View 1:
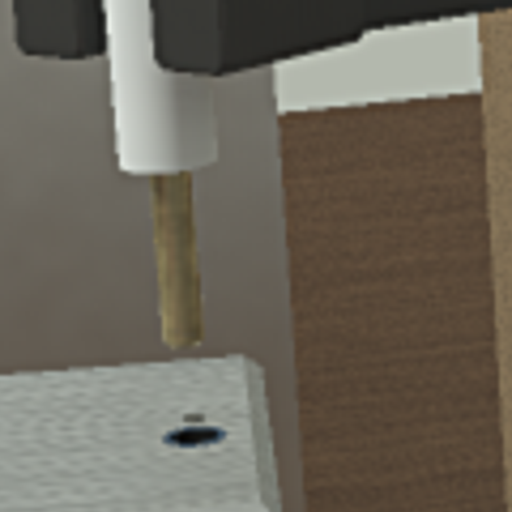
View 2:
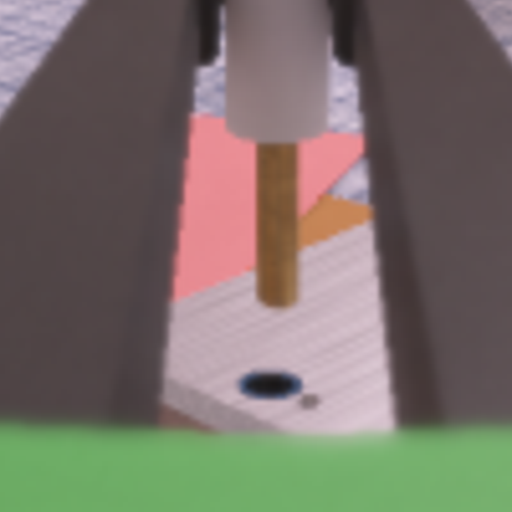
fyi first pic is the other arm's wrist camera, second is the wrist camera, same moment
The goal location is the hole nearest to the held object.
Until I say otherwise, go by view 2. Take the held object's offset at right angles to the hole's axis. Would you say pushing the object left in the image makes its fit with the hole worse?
No

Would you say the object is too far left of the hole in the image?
No

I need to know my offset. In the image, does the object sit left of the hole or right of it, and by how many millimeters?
Right of it, 0.8 mm
